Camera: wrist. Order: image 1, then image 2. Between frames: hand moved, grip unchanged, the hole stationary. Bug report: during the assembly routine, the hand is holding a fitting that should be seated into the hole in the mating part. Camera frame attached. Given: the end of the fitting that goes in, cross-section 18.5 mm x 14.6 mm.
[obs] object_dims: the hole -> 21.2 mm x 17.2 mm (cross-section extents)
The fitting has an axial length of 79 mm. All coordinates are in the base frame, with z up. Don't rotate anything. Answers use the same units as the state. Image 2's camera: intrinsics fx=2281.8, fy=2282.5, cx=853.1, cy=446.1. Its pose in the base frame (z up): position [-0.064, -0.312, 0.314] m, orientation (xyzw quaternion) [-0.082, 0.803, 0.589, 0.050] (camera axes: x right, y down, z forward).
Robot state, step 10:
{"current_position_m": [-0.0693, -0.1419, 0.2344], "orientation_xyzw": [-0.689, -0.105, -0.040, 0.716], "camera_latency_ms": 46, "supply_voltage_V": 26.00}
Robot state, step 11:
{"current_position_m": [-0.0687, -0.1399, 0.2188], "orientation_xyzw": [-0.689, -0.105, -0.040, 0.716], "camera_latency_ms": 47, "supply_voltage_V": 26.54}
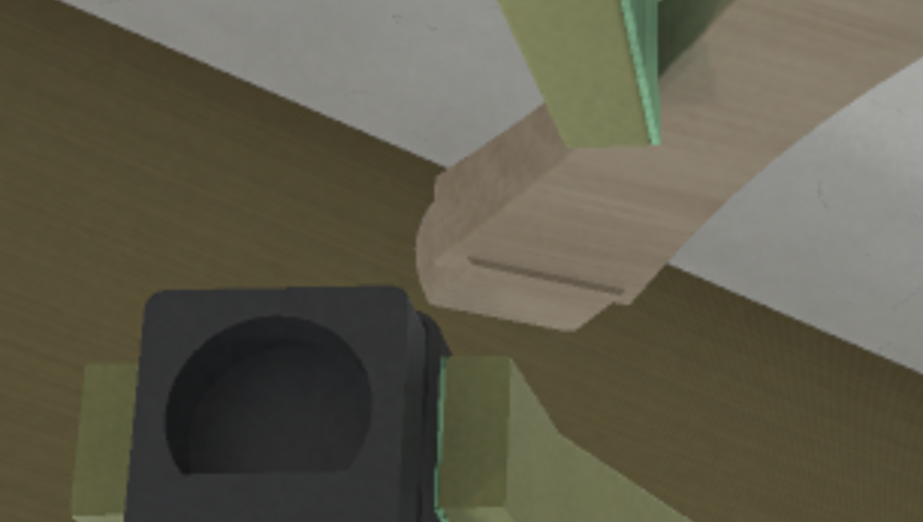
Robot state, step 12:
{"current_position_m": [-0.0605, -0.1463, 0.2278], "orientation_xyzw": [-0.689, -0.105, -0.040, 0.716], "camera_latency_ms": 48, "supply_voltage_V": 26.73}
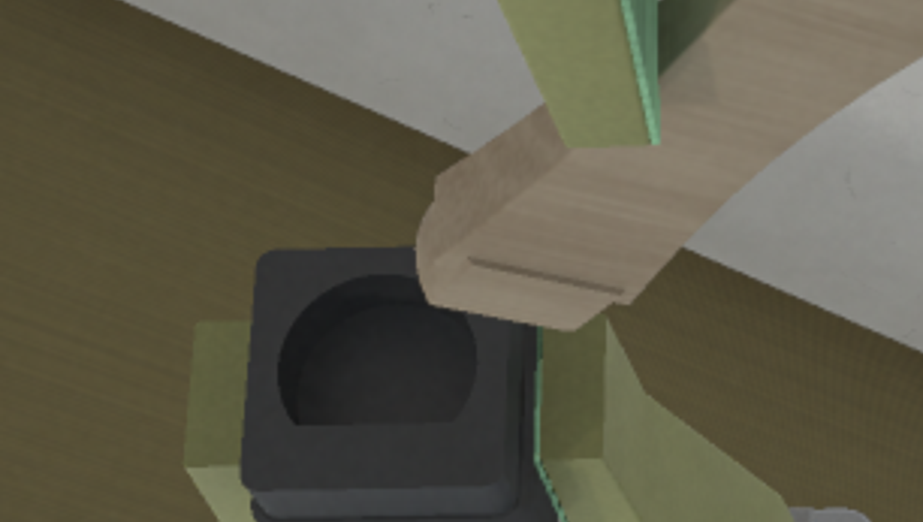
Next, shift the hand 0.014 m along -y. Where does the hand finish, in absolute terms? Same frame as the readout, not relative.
[-0.0605, -0.1603, 0.2278]
